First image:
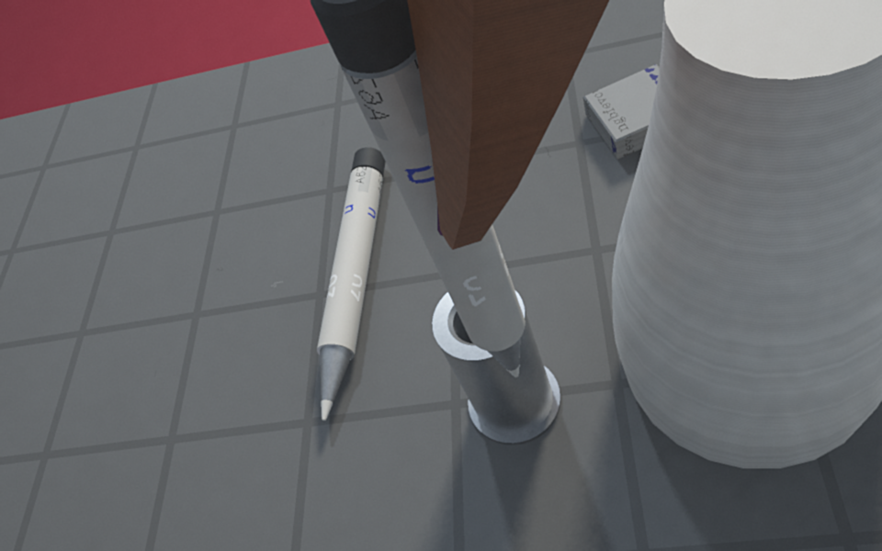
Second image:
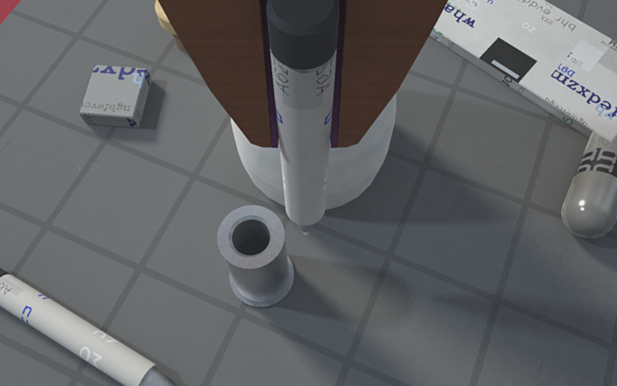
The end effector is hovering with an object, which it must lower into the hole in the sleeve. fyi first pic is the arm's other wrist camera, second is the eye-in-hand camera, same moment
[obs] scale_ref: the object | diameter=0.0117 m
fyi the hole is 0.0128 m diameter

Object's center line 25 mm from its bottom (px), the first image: [493, 318]
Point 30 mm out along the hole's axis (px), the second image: [240, 198]
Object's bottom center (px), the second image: [305, 233]
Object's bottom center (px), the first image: [516, 374]
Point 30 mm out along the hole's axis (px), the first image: [445, 244]
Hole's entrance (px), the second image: [250, 236]
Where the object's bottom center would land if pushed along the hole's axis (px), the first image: [516, 375]
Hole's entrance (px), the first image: [477, 317]
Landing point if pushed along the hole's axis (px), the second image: [305, 233]
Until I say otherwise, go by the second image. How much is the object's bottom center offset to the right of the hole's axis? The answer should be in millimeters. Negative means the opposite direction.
18
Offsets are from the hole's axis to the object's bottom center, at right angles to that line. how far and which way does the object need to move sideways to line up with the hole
18 mm left
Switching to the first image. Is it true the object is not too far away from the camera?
Yes
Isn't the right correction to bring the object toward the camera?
No
